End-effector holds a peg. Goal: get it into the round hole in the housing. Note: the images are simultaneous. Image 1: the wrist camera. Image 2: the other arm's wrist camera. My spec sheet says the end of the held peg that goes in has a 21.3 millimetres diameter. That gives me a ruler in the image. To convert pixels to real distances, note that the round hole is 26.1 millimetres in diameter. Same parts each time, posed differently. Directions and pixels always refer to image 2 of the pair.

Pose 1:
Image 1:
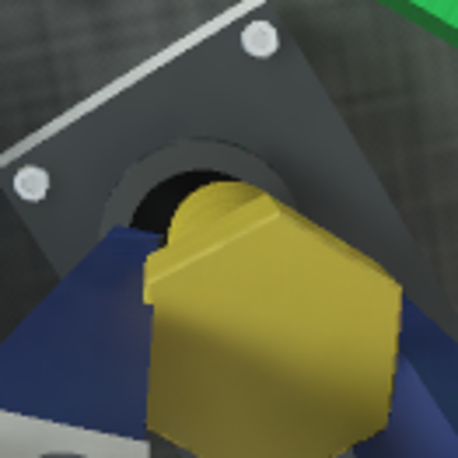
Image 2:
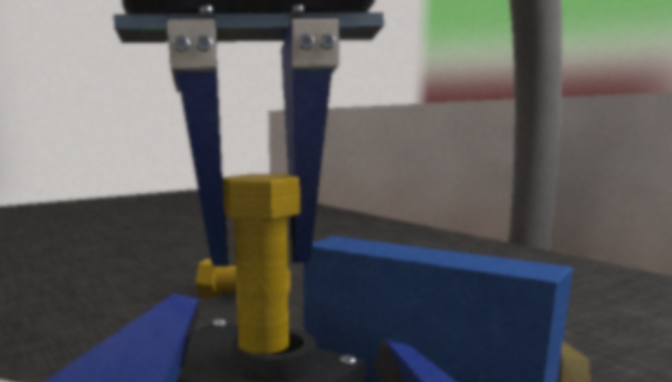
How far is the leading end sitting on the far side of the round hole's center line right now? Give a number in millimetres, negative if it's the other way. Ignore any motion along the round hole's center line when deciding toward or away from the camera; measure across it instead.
-2
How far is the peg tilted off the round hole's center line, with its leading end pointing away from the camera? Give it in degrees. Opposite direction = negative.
0.0
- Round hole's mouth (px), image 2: (273, 342)
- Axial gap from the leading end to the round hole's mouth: 0 mm

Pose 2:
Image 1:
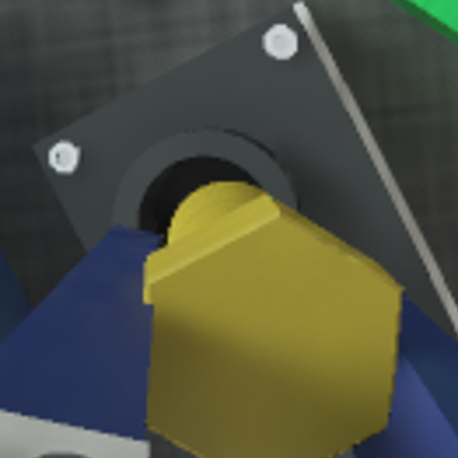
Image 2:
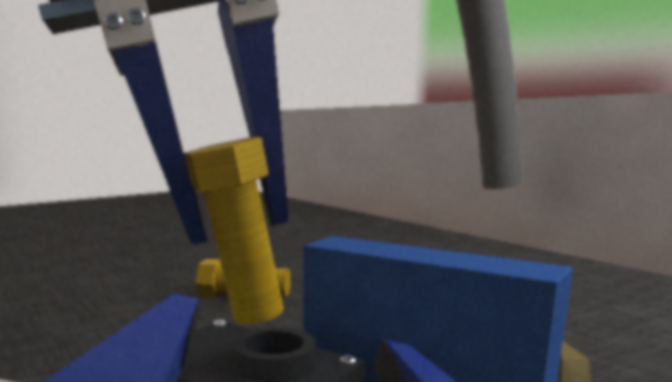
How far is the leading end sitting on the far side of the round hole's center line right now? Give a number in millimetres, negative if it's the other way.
-1
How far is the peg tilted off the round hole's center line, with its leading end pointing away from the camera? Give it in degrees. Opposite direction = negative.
2.2
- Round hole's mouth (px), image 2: (273, 342)
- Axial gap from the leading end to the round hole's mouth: 14 mm

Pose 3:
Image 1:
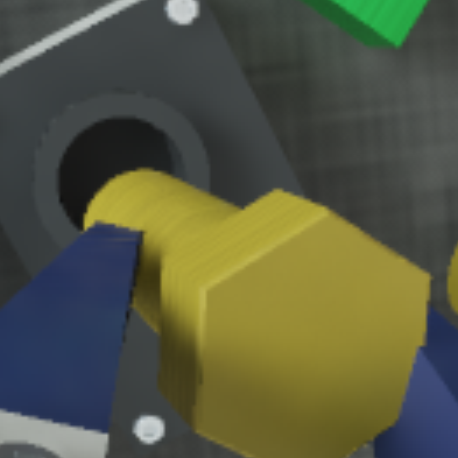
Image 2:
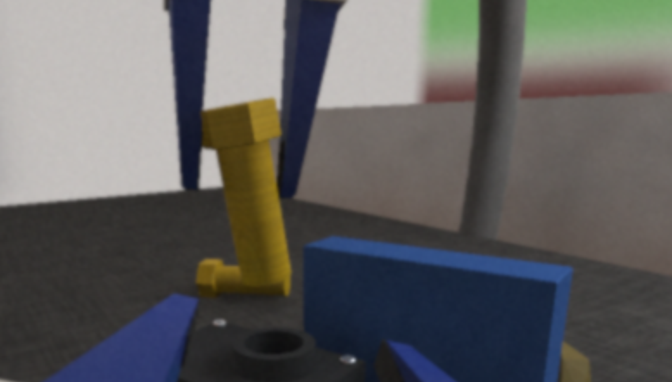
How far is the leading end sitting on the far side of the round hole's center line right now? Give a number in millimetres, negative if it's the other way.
4
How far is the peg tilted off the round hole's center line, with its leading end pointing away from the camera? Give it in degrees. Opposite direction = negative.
2.6
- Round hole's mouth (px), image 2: (273, 342)
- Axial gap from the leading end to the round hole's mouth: 28 mm
